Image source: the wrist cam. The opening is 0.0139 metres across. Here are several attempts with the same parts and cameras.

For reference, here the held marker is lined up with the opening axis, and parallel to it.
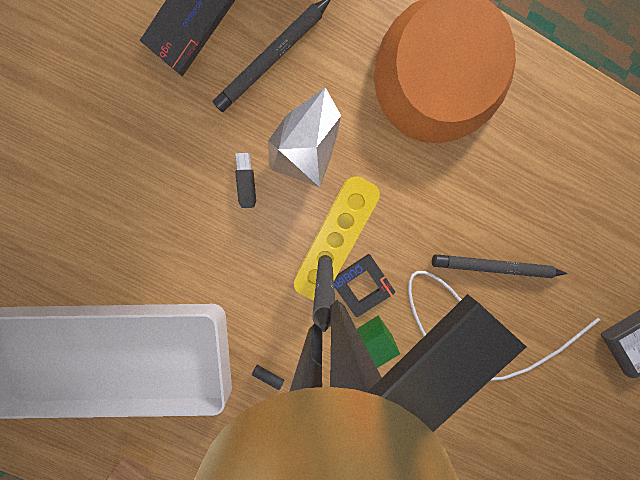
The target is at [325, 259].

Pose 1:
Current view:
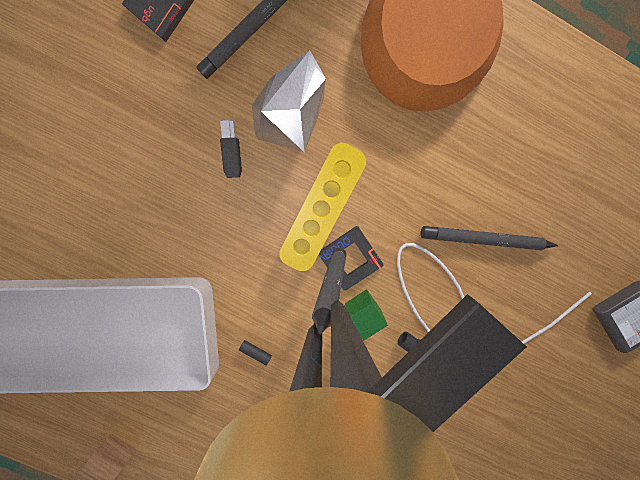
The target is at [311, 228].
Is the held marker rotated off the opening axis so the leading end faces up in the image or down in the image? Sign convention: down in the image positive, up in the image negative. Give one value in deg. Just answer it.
-3
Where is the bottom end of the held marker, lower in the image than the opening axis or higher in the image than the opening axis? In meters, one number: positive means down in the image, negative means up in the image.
0.021
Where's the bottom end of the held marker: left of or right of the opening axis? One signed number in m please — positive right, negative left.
0.025

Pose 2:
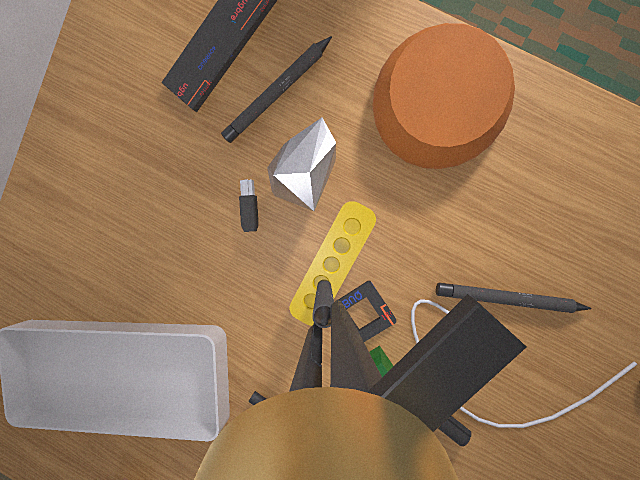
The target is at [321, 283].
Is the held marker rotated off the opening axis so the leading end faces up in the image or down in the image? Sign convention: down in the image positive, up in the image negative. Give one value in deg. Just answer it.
5
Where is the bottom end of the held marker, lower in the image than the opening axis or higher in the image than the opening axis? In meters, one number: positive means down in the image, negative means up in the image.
0.002
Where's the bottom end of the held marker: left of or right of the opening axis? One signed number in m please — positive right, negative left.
0.003

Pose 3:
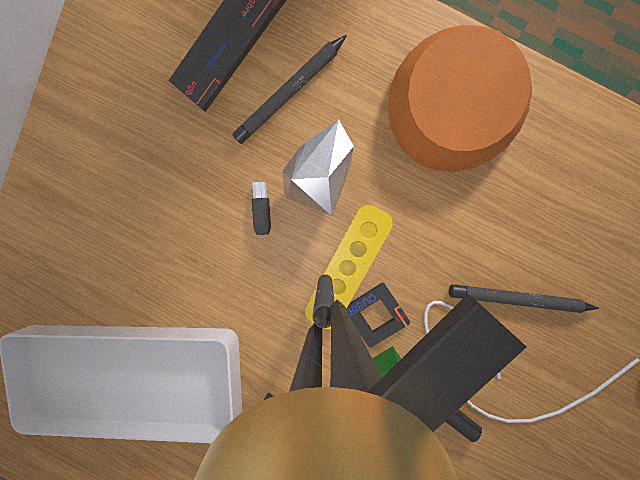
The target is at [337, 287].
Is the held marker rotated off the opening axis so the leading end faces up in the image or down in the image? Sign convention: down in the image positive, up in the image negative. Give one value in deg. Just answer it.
5
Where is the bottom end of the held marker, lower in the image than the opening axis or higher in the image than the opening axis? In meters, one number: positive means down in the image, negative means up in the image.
-0.006
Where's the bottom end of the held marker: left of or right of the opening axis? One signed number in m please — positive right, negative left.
-0.011

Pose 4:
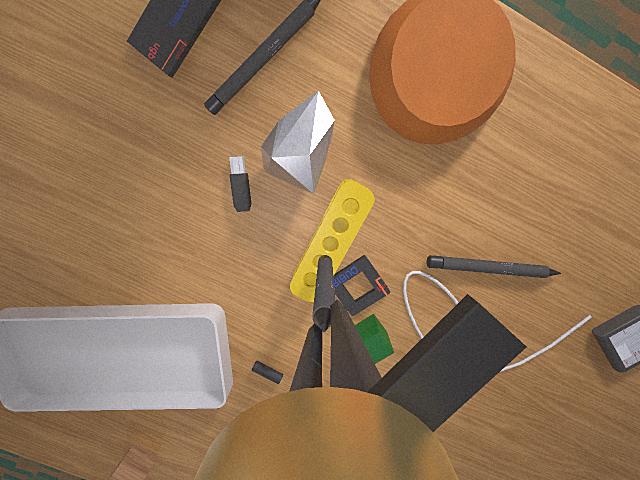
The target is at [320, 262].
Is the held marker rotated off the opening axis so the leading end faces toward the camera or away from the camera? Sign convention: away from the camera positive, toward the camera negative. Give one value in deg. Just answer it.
4
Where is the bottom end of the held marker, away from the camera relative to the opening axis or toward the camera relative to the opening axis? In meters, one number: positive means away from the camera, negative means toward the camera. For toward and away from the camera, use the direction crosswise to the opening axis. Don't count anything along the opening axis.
-0.005
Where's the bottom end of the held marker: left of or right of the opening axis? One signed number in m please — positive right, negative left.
0.004

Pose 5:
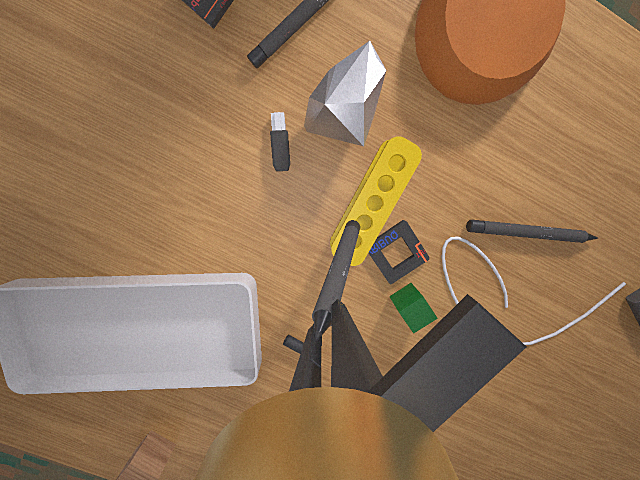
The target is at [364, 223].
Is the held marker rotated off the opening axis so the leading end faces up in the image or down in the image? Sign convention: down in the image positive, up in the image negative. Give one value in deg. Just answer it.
-14
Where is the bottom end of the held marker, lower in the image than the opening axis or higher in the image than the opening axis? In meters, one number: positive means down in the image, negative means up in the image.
0.000
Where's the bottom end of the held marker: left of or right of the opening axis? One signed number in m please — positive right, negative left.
-0.012
